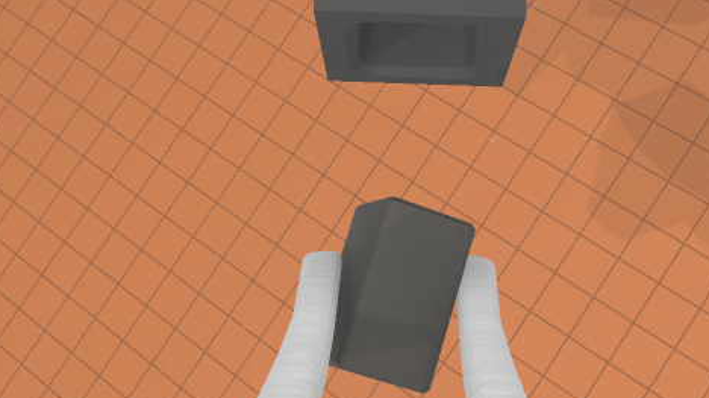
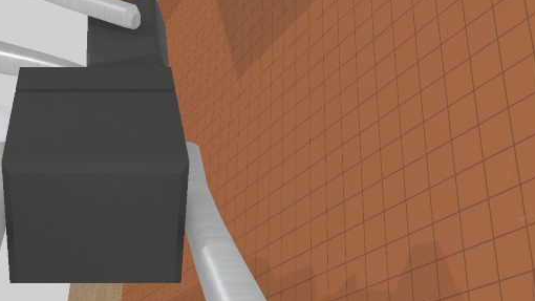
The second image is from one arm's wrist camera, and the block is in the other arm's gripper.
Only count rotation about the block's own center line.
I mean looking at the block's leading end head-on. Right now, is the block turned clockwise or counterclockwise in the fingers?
counterclockwise

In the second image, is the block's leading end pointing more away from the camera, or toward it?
toward

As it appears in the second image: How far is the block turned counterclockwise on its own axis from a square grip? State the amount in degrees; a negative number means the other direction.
+18
